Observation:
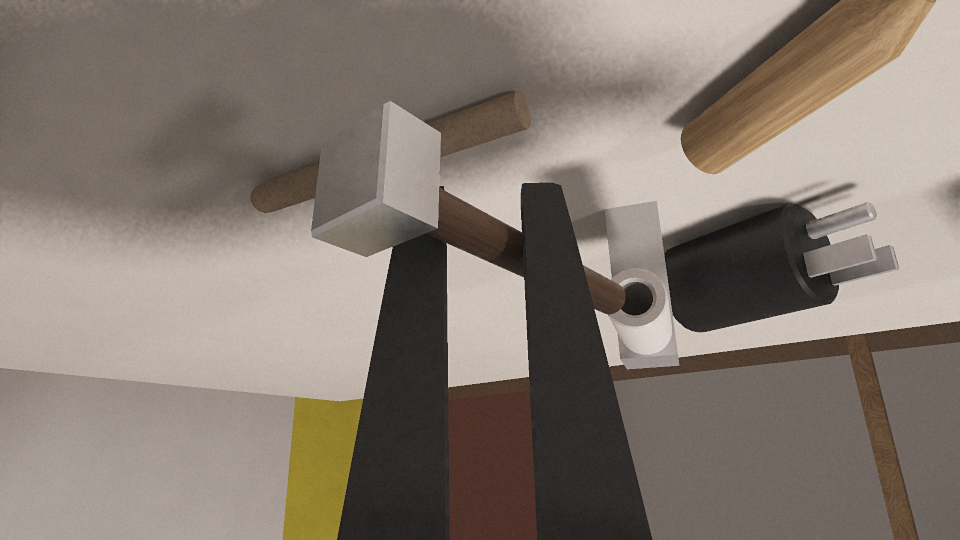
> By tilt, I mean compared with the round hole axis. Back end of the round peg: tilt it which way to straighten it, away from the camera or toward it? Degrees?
Toward the camera, 8°

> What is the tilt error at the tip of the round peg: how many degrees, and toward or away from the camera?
8° toward the camera

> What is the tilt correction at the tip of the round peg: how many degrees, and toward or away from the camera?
8° away from the camera

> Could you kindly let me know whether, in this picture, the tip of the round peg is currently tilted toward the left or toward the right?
The tip is tilted toward the right.

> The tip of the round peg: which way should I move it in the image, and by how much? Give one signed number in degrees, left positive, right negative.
20°

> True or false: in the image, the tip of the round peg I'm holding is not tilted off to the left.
True

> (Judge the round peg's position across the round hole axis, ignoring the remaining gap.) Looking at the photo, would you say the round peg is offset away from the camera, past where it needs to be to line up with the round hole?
No

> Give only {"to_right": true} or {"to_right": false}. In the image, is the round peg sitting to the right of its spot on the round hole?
{"to_right": false}

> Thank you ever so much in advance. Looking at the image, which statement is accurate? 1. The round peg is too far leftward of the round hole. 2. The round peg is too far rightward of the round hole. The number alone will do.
1

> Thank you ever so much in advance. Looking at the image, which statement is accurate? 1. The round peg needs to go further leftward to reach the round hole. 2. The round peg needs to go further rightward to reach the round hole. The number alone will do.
2
